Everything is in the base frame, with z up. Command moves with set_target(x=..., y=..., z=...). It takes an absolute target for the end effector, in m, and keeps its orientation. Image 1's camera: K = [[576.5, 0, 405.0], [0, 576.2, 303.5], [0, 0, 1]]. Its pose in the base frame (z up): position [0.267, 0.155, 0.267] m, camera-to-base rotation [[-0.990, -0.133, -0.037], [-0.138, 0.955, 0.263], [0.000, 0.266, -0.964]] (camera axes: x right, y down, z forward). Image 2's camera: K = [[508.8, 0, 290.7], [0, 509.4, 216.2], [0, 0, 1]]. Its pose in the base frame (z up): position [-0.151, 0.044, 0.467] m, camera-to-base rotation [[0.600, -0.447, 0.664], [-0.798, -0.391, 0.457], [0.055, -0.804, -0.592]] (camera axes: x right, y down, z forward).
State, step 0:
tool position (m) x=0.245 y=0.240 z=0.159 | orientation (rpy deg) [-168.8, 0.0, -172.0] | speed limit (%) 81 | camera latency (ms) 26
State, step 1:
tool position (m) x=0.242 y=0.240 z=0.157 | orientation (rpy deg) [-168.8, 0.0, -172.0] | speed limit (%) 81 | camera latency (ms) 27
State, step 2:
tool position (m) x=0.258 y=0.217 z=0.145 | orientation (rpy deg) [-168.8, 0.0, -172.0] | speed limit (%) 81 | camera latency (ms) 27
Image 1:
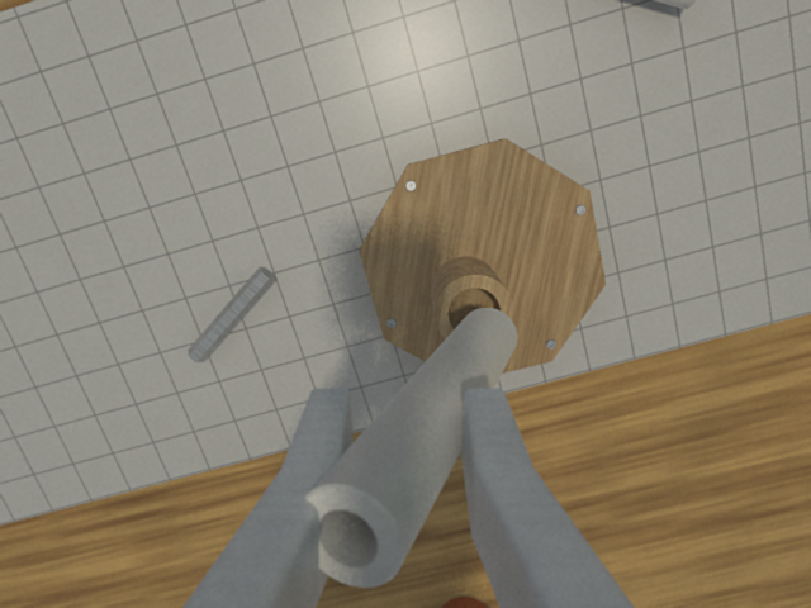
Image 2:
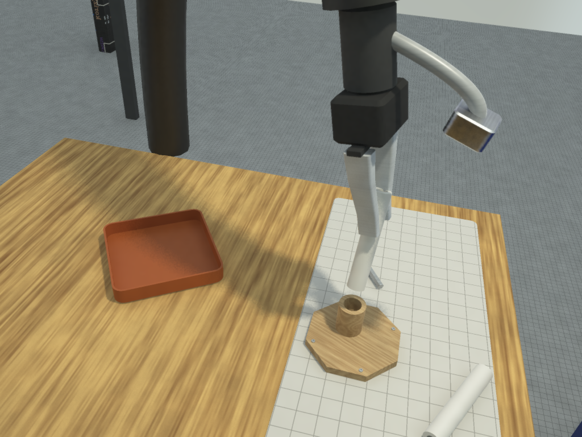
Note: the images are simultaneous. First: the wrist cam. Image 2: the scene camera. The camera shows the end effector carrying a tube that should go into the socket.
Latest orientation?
[-168.8, 0.0, -172.0]

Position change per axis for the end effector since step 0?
x=0.013 y=-0.023 z=-0.014

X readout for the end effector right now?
0.258

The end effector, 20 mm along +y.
set_target(x=0.258, y=0.237, z=0.145)
